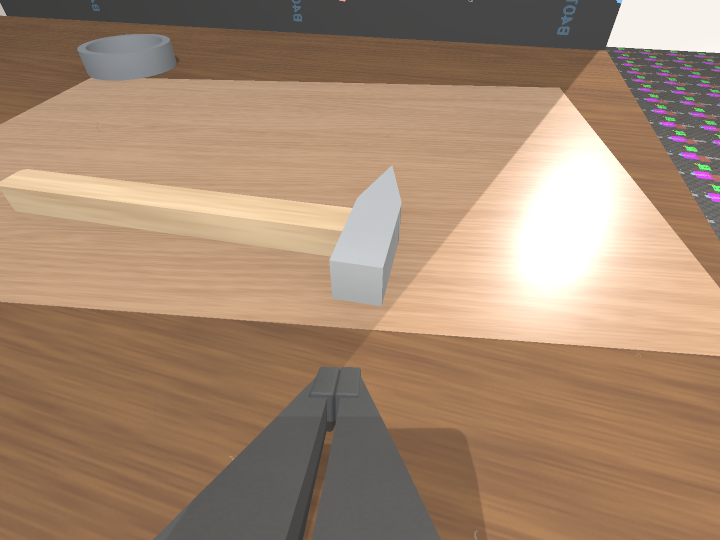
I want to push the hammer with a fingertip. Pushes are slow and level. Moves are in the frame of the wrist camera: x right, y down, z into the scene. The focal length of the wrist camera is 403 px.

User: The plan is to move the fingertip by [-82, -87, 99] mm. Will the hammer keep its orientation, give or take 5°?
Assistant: No.
